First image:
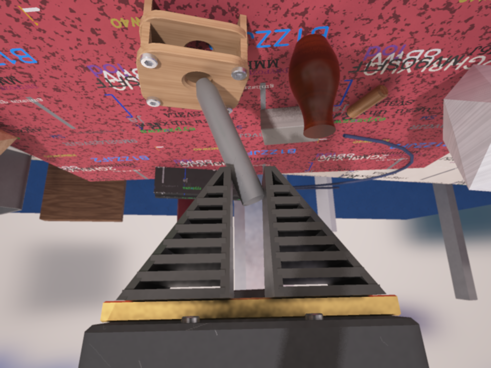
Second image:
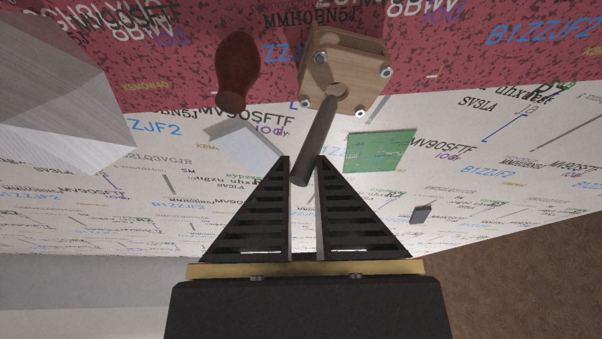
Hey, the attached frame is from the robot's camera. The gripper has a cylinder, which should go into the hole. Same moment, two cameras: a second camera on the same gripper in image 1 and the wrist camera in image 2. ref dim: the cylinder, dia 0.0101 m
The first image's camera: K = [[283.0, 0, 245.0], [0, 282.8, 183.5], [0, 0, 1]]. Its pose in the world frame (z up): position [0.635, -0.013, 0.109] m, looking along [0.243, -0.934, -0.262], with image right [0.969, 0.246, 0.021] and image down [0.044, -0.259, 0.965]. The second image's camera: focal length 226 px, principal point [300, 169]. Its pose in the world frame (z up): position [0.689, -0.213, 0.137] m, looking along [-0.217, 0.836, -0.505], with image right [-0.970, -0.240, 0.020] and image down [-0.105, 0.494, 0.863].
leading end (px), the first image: [202, 82]
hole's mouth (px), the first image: [198, 82]
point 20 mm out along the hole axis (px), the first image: [197, 121]
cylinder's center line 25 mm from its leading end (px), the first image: [223, 129]
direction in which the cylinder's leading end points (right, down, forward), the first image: [-0.39, -0.88, 0.27]
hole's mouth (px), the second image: [336, 92]
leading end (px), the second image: [332, 98]
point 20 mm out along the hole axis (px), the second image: [340, 117]
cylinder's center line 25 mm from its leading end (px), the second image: [319, 129]
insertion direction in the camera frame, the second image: [-0.02, -0.86, 0.50]
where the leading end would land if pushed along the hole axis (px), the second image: [332, 96]
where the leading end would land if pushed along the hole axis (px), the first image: [202, 78]

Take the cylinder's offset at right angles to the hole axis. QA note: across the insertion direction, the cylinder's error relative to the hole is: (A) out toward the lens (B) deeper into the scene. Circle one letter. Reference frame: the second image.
B

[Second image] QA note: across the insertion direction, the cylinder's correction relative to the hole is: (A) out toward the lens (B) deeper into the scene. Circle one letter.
A

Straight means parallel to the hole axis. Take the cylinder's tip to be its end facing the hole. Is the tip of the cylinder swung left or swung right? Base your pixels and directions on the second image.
It's swung right.
